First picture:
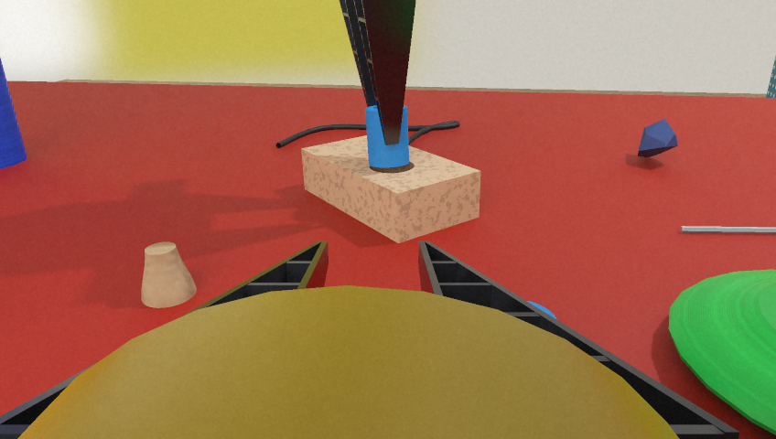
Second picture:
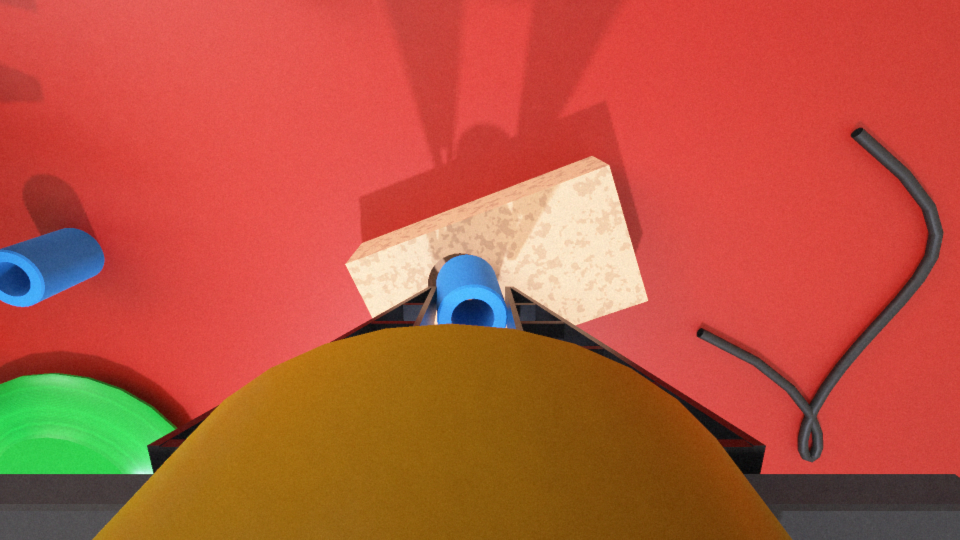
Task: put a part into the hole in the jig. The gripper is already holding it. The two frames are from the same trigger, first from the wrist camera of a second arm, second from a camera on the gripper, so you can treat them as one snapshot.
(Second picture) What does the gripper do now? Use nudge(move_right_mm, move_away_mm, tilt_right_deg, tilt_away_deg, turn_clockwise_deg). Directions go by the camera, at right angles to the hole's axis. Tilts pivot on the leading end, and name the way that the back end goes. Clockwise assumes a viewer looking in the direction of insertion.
nudge(-2.0, 1.1, -5, 1, 0)
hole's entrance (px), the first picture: [391, 165]
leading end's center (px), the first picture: [389, 162]
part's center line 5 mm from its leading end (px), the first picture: [388, 153]
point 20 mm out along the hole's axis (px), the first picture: [390, 128]
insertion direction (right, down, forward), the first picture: [0.03, 0.92, 0.39]
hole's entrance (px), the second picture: [460, 284]
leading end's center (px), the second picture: [466, 283]
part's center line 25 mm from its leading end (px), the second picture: [471, 312]
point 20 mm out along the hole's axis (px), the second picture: [458, 307]
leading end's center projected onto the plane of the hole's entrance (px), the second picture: [466, 282]
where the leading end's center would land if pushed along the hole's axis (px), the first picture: [389, 165]
